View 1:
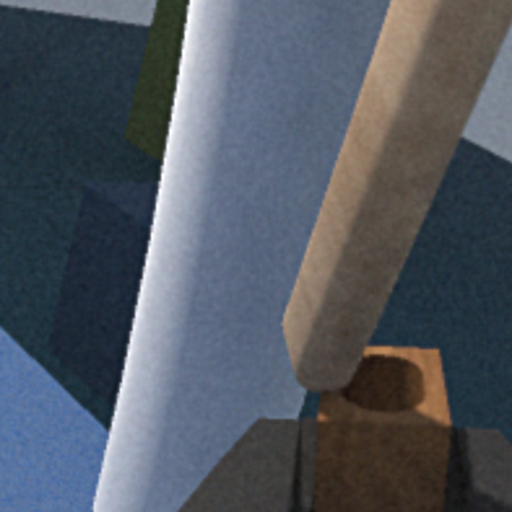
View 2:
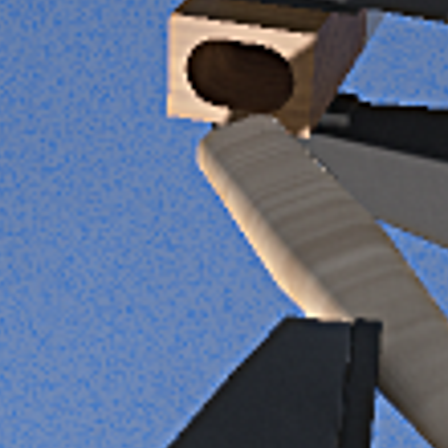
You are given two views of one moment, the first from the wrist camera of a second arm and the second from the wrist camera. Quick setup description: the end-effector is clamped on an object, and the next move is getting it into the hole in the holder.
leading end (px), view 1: [310, 366]
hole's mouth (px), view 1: [382, 381]
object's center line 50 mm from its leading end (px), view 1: [447, 15]
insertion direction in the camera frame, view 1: [-0.04, 0.92, 0.39]
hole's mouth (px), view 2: [239, 76]
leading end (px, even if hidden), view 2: [236, 141]
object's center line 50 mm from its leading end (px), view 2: [316, 238]
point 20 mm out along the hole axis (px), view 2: [194, 133]
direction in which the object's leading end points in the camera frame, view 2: [-0.27, -0.22, 0.94]
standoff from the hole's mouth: 2 mm
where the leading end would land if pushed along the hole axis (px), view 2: [240, 136]
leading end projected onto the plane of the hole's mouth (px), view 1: [309, 380]
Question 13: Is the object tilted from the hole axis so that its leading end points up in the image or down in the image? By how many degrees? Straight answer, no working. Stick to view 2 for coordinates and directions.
down, 11°
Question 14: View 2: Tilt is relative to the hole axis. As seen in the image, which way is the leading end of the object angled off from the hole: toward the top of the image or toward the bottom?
bottom
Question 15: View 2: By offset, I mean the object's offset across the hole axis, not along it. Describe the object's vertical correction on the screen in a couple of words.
Move it up
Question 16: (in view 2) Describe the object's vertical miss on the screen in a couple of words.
Too far down
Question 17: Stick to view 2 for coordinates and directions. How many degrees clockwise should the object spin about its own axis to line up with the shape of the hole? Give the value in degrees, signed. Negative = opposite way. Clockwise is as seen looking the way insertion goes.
21
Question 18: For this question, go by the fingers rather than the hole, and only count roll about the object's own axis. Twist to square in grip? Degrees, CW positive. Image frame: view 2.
+22°
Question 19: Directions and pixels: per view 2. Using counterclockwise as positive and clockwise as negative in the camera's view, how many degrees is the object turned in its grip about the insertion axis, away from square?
+22°
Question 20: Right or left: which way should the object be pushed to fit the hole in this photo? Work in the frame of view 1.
It should be pushed to the right.
